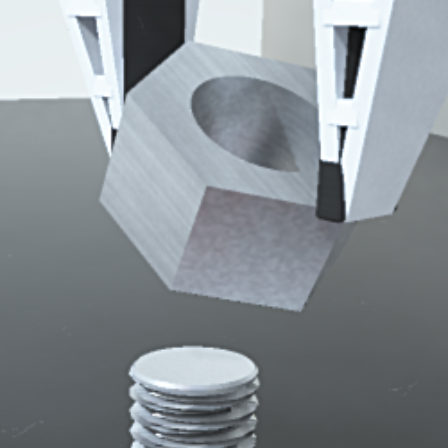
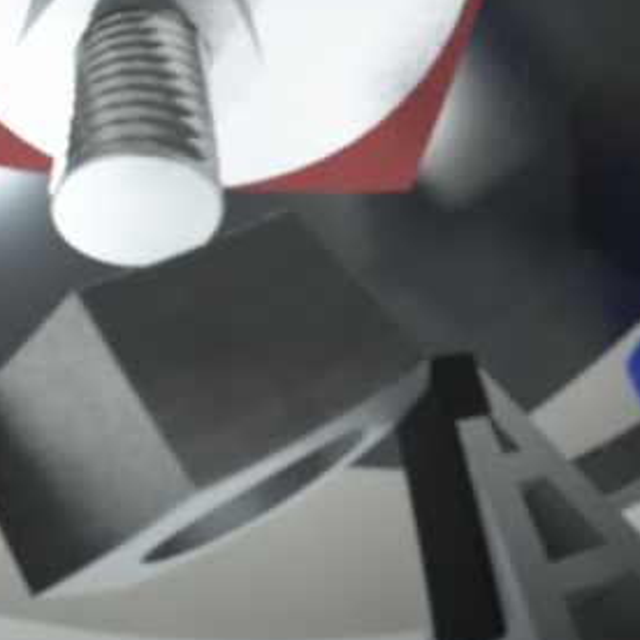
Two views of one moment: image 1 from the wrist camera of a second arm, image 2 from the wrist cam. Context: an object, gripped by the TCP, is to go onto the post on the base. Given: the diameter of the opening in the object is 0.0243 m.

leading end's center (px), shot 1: (225, 225)
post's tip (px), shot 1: (194, 365)
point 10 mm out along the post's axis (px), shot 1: (195, 311)
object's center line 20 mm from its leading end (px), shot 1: (263, 124)
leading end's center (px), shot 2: (155, 350)
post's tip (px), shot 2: (136, 214)
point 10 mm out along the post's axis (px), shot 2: (134, 271)
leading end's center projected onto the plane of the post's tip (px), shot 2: (157, 193)
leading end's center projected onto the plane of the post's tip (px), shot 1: (221, 363)

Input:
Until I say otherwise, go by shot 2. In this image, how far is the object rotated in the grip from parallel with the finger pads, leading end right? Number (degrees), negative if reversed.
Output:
-30

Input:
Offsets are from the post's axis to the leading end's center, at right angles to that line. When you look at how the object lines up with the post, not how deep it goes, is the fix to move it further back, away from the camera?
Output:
Yes

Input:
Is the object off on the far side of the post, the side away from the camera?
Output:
No

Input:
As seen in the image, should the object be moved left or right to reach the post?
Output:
Left

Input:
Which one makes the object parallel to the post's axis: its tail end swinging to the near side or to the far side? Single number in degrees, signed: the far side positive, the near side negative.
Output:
-7

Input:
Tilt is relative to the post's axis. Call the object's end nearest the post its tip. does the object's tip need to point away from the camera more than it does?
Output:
yes

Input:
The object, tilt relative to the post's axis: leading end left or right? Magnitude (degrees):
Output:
left, 29°
